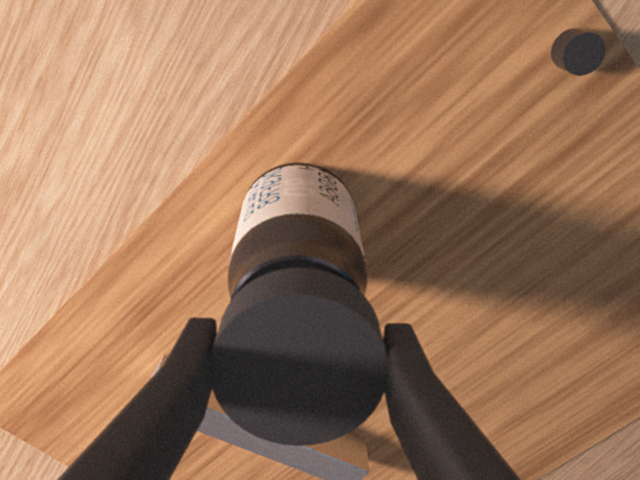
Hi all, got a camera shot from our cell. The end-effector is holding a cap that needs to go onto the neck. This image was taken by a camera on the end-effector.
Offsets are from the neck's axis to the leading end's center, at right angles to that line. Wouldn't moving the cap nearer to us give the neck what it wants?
Yes
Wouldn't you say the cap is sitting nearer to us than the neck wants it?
No
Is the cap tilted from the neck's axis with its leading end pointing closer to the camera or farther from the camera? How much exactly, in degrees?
farther, 5 degrees
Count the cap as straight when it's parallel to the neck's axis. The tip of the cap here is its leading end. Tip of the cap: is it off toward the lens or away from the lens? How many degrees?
Away from the lens, 5°
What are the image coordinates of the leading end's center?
(300, 341)
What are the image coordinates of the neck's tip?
(297, 316)
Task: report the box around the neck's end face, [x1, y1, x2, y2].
[231, 259, 362, 368]
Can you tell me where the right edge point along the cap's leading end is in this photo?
(381, 342)
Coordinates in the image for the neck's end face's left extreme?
(231, 316)
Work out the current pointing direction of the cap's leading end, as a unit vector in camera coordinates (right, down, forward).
[-0.01, -0.37, 0.93]
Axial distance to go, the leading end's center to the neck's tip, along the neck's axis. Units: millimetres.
11.8 mm
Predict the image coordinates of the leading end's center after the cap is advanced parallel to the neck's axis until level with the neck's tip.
(300, 318)
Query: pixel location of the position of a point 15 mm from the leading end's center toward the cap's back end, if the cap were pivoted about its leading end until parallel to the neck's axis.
(299, 375)
